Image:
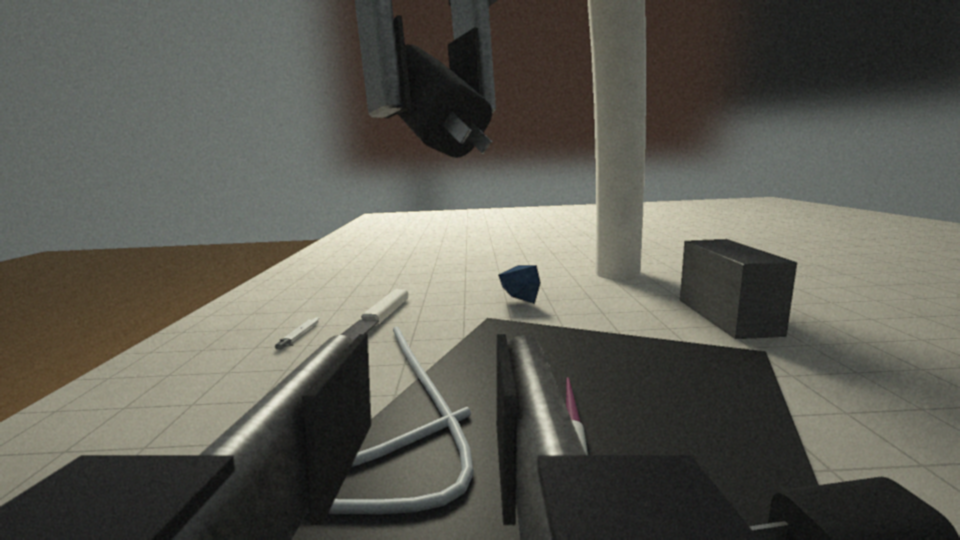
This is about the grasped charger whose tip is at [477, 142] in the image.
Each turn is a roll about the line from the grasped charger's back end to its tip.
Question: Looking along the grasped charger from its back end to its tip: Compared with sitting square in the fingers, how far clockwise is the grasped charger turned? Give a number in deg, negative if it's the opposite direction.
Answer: -22.6
